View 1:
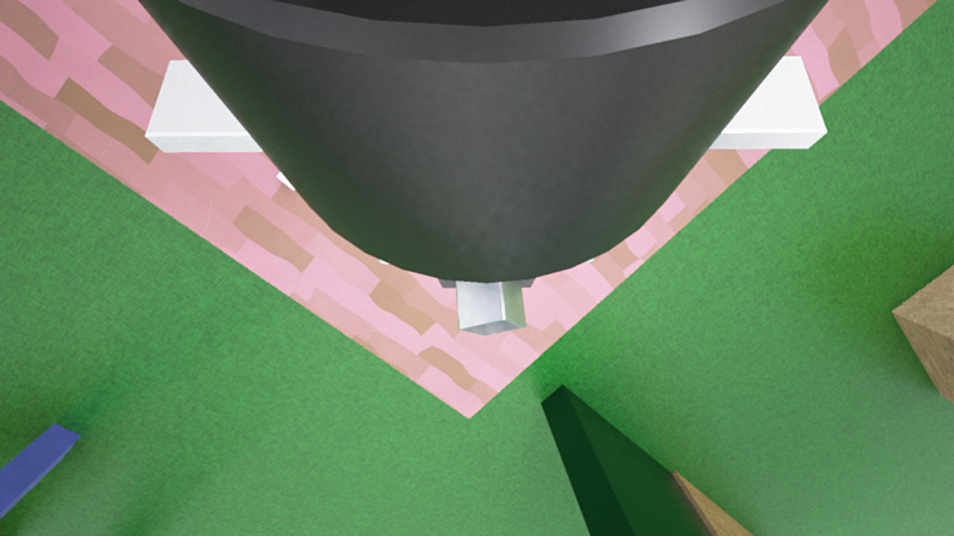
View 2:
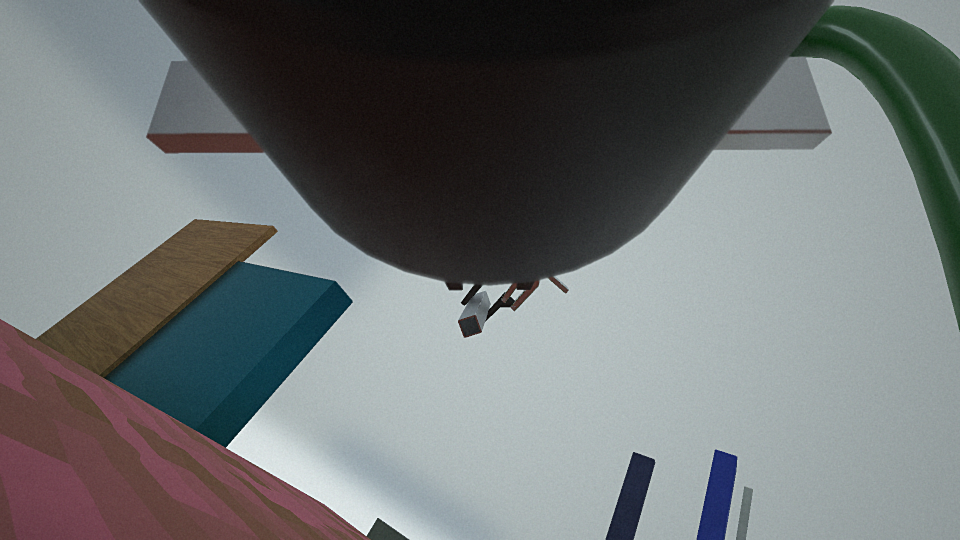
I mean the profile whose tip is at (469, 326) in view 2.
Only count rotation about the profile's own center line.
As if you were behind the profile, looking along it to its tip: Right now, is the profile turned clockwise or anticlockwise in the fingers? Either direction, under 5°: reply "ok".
Anticlockwise
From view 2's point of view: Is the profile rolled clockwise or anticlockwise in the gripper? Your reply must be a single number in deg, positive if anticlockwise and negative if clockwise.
-30
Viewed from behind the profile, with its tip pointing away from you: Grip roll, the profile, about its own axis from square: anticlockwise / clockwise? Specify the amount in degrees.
Anticlockwise, 30°
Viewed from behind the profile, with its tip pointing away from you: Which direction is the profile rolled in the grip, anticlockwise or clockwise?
Anticlockwise
